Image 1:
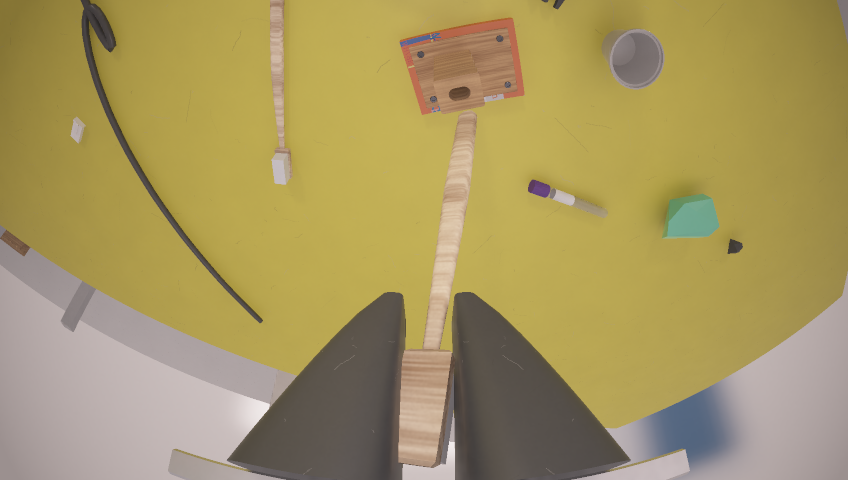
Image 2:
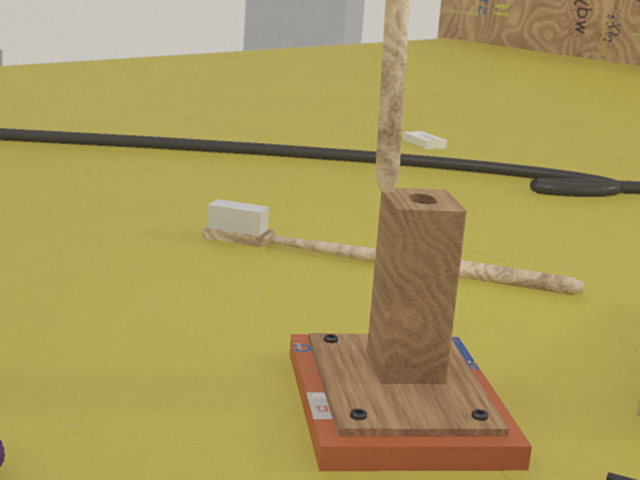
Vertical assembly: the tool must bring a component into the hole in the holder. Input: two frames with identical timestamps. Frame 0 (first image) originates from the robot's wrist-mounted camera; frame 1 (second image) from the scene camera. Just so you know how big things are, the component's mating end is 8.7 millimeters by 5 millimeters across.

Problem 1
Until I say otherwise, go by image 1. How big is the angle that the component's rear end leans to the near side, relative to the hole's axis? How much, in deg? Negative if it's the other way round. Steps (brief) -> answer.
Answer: Leading end at (468, 113)
50 mm back along its center line: (459, 175)
If it were straight, that would be at (479, 172)
The difference has a component of 0.6 px to the far side
At about 2.35 px/mm, that's 0.6 / 2.35 = 0.3 mm
Its rear end leans asin(0.3 / 50) = 0° that way
Final answer: 0
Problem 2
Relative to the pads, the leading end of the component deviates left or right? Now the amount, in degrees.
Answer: 9 degrees right
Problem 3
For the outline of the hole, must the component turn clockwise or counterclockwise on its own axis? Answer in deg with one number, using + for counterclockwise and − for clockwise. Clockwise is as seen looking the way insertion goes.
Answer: 0
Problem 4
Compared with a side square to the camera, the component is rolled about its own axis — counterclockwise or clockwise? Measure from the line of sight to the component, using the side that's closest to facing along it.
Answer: counterclockwise
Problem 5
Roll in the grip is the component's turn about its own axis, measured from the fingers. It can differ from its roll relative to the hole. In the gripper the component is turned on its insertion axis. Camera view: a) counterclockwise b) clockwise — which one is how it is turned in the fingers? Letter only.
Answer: a
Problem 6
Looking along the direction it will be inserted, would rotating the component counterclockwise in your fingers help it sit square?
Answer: No
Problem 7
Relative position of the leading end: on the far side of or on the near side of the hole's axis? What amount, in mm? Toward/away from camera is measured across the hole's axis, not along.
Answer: 9.8 mm to the far side
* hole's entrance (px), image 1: (459, 93)
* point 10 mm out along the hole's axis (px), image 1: (461, 101)
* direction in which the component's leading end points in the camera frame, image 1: [0.16, -0.74, 0.66]
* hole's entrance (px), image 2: (422, 198)
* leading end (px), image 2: (386, 191)
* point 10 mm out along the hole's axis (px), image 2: (426, 159)
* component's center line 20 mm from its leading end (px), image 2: (391, 108)
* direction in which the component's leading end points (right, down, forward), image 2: [-0.05, 0.99, 0.15]
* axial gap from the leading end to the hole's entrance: 2.2 mm
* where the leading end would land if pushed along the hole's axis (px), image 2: (385, 199)
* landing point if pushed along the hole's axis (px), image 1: (467, 111)
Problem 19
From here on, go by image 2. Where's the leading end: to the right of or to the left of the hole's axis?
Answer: left
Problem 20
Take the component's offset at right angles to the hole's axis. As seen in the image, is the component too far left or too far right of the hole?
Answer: Too far left
